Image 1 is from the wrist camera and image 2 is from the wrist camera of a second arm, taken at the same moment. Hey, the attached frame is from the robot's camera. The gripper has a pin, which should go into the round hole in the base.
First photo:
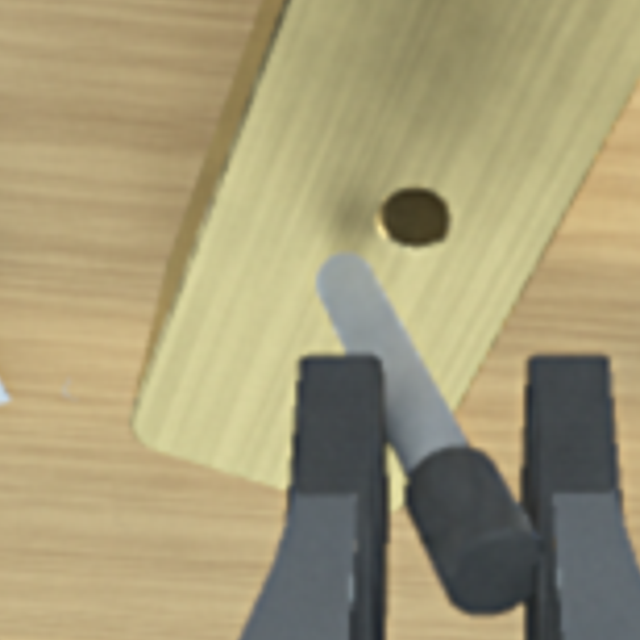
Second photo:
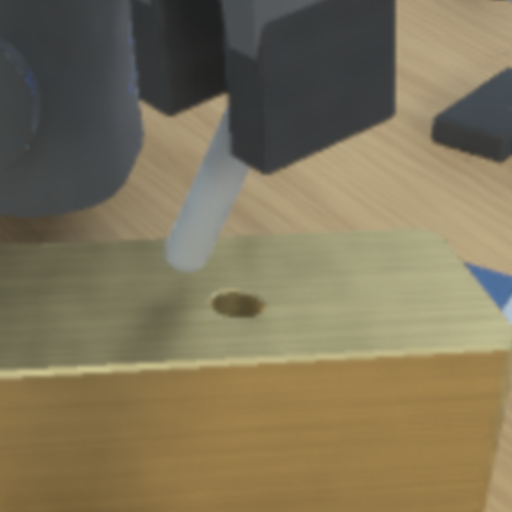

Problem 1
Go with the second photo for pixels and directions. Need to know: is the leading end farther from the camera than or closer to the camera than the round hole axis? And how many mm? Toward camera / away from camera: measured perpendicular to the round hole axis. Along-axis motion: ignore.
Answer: 3 mm farther
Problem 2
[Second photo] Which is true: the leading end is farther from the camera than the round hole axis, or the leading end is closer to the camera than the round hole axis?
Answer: Farther
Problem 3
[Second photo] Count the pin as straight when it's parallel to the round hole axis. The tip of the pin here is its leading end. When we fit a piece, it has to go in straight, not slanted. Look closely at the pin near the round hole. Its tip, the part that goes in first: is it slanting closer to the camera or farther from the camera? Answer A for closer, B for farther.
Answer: B
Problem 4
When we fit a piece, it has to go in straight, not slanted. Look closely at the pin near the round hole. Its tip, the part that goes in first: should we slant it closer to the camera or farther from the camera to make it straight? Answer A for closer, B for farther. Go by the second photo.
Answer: A
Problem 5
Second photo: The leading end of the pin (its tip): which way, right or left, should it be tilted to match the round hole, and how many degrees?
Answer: Right, 16.2°
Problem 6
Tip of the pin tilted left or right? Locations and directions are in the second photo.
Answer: Left
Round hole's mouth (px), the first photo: (415, 219)
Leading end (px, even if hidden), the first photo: (339, 270)
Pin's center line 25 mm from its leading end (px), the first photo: (401, 391)
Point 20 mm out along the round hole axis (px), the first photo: (411, 338)
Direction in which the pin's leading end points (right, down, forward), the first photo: [-0.29, -0.54, 0.79]
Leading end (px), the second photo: (179, 266)
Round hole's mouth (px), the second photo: (236, 303)
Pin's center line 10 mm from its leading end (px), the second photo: (205, 210)
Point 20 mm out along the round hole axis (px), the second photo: (250, 168)
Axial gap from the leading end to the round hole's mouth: 3 mm
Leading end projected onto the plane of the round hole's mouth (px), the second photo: (178, 285)
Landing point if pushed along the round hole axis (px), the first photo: (340, 254)
